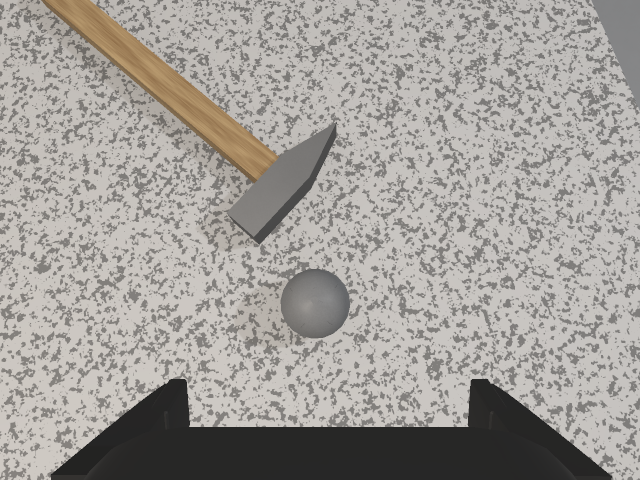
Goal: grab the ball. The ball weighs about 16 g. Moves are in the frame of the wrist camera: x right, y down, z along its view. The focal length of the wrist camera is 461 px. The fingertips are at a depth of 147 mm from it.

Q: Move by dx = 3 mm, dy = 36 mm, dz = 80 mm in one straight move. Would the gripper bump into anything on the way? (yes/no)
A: no

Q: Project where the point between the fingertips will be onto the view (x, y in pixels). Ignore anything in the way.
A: (330, 419)

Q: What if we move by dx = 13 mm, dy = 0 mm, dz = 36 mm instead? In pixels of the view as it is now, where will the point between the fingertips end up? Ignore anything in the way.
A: (359, 370)

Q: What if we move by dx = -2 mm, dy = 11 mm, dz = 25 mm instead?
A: (322, 408)

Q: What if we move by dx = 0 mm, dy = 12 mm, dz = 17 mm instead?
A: (327, 419)

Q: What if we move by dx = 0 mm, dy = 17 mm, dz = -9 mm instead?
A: (328, 470)

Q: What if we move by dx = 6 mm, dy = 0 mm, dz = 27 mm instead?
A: (343, 377)

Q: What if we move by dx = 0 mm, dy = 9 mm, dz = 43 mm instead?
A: (326, 388)

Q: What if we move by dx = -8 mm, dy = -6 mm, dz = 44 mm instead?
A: (307, 351)

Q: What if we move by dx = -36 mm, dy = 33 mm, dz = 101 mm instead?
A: (256, 396)
